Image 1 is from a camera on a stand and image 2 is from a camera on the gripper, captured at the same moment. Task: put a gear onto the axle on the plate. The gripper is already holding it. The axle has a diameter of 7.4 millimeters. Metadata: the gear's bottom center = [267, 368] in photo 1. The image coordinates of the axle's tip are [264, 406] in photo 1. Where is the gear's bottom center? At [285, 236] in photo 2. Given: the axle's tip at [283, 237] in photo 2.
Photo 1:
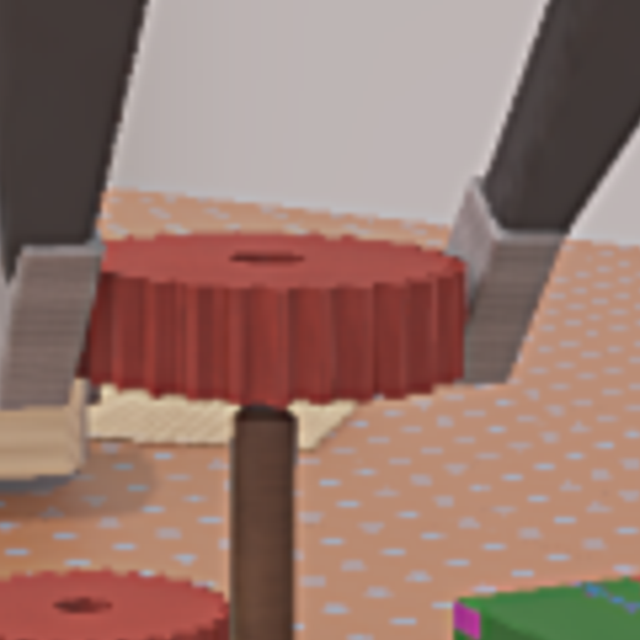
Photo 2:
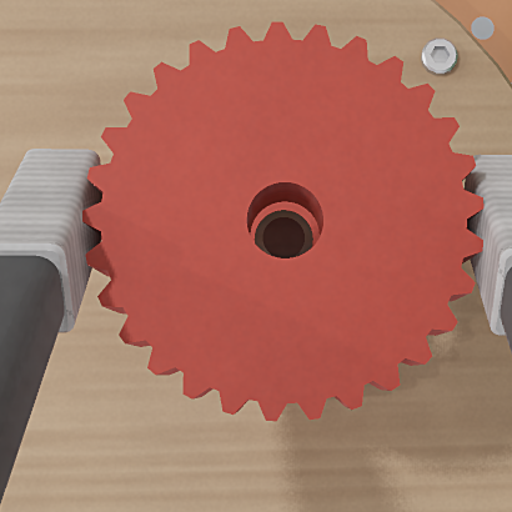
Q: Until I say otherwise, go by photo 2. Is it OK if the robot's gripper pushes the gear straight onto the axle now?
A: Yes. It's lined up and straight, so push it straight on.

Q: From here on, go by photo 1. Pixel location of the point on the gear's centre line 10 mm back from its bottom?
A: [267, 278]

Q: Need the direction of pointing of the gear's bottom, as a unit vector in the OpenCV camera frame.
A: [-0.04, 0.96, 0.28]

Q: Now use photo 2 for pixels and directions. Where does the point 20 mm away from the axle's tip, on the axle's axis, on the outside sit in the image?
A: [283, 211]

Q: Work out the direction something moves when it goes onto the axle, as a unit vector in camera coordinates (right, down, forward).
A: [-0.04, 0.03, 1.00]

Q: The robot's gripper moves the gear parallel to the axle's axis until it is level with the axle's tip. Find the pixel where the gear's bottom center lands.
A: [285, 240]

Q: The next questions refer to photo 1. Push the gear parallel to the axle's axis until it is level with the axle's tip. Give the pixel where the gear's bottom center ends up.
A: [266, 406]
